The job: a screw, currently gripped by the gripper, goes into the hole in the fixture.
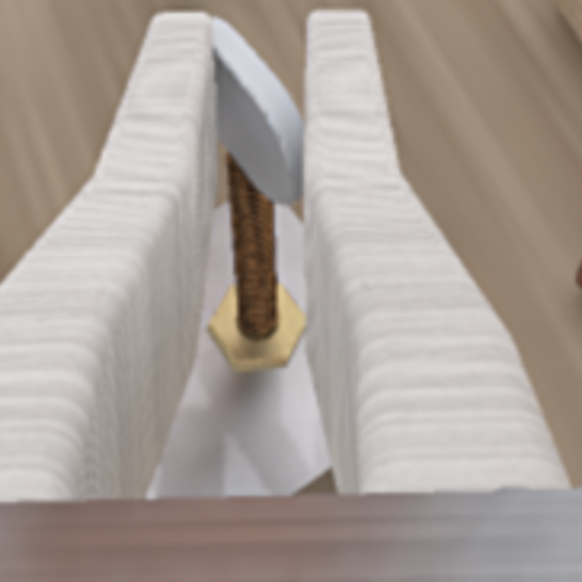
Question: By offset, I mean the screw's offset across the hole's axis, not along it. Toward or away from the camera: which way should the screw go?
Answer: Away from the camera
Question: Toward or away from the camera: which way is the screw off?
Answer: Toward the camera
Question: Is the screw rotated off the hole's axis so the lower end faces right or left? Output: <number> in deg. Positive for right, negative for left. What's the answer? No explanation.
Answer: 4
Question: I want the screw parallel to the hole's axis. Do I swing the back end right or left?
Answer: Right
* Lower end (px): (258, 314)
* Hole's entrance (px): (257, 320)
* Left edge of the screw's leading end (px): (237, 315)
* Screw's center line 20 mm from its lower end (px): (252, 207)
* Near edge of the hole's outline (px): (256, 341)
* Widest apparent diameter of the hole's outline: 45 px
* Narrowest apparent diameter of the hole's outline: 41 px
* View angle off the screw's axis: 32°
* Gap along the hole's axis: 3 mm
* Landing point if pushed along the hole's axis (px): (257, 328)
